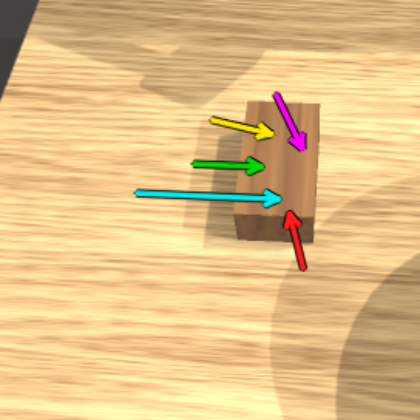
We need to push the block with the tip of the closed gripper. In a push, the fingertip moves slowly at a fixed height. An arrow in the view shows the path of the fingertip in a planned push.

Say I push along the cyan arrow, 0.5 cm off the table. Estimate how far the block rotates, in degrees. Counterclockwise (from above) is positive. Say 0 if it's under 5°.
35
